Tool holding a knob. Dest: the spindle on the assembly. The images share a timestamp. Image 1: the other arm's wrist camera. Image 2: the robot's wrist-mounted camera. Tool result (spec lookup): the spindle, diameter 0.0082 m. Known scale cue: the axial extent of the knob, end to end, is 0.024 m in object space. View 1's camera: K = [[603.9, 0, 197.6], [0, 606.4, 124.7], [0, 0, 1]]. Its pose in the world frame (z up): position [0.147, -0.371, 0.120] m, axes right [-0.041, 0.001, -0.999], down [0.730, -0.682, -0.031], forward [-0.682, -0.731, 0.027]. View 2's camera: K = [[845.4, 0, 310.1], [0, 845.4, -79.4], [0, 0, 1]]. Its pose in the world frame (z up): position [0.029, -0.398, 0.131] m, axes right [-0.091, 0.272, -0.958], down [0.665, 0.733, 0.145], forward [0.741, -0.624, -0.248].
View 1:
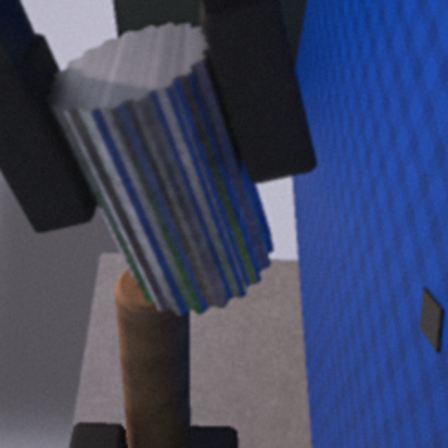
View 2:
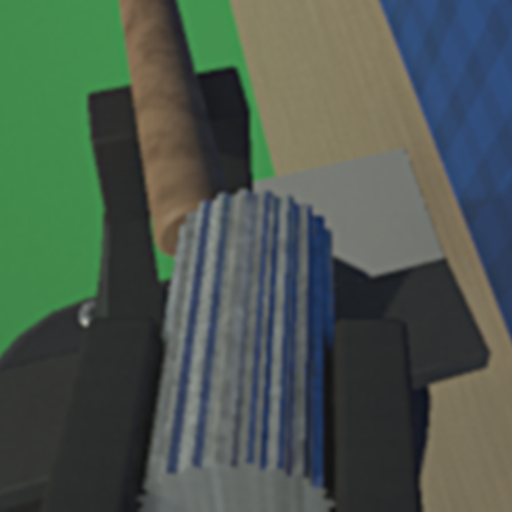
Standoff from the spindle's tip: 2.9 mm
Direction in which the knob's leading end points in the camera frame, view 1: [0.29, 0.82, 0.50]
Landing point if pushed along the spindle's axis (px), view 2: [250, 217]
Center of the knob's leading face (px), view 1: [204, 257]
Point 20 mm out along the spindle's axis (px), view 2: [234, 425]
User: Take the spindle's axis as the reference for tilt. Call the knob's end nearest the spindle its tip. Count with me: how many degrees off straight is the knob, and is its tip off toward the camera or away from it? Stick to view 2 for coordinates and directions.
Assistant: 3 degrees, toward the camera.
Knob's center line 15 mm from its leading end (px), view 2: [245, 392]
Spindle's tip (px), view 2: [196, 235]
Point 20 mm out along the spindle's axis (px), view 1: [144, 117]
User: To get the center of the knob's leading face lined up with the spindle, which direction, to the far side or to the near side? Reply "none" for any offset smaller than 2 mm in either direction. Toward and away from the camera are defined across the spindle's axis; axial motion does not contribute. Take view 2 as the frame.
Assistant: none
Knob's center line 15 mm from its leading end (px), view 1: [159, 145]
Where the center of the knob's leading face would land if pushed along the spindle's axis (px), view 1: [204, 278]
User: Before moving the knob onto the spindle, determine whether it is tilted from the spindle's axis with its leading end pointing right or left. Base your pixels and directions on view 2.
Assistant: Right
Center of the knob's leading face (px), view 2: [256, 239]
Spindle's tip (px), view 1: [151, 282]
